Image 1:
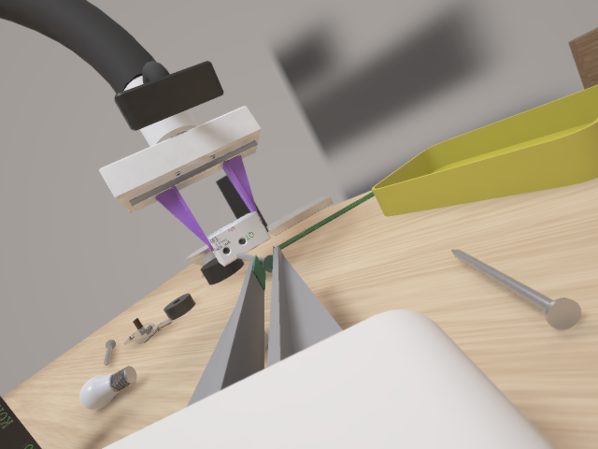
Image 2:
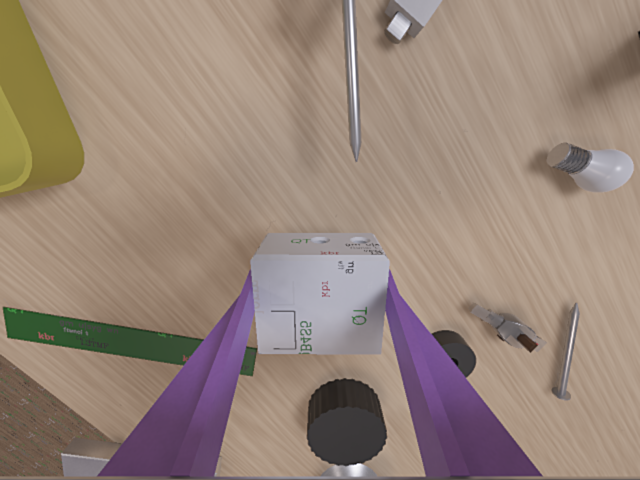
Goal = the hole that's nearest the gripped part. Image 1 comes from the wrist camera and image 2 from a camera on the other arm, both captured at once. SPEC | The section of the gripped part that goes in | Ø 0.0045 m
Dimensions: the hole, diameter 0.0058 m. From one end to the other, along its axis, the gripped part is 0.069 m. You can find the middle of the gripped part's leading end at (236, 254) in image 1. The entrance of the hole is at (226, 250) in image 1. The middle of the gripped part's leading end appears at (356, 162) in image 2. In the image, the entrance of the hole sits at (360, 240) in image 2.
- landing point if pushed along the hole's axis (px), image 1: (231, 252)
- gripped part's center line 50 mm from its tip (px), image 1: (259, 260)
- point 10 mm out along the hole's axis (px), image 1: (228, 251)
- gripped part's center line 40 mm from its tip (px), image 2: (350, 39)

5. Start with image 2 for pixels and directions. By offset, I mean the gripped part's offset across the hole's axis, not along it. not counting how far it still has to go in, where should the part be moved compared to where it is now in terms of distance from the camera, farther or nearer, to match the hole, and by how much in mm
nearer, 3.0 mm

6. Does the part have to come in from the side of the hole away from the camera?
Yes

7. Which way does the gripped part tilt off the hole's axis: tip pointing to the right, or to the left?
right

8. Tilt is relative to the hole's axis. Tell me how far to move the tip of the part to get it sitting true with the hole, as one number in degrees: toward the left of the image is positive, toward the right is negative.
5.5°
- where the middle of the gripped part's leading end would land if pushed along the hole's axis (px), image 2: (353, 237)
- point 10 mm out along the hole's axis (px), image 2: (361, 215)

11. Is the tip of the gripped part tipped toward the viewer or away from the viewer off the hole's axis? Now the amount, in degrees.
toward, 3.2°
